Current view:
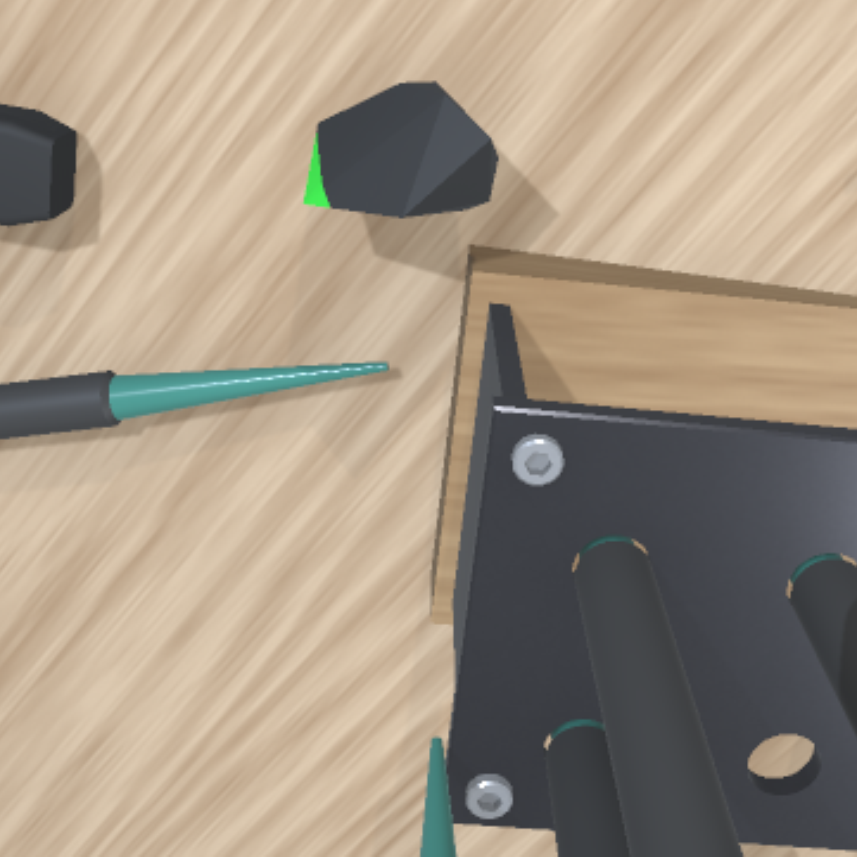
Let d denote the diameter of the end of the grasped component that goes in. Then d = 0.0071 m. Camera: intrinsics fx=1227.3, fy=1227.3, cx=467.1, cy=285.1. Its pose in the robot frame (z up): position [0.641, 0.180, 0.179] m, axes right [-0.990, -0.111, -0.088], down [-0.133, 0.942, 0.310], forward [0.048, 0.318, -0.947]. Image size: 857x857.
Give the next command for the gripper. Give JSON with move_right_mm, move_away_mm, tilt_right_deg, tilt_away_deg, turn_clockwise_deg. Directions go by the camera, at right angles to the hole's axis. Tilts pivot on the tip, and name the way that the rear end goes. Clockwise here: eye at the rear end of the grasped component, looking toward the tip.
{"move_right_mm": 40.7, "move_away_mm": 13.1, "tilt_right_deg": -1, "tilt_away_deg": 2, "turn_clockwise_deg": 0}
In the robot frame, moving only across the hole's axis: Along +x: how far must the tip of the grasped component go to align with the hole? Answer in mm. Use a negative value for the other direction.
-42
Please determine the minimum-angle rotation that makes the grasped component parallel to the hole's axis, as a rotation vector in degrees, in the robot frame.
[-2, 0, 0]
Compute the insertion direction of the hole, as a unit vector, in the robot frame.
[0.12, 0.00, -0.99]
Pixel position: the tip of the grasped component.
(436, 741)
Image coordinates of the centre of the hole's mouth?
(784, 765)
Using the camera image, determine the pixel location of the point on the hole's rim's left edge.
(747, 772)
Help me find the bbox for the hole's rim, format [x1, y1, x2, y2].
[747, 734, 821, 795]
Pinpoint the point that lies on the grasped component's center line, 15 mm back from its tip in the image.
(437, 831)
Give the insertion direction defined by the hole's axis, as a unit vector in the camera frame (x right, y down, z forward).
[-0.03, -0.32, 0.95]
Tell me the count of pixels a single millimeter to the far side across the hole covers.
6.6
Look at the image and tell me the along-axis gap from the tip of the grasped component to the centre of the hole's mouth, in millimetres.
0 mm
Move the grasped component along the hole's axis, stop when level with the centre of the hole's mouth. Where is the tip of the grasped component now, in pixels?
(436, 740)
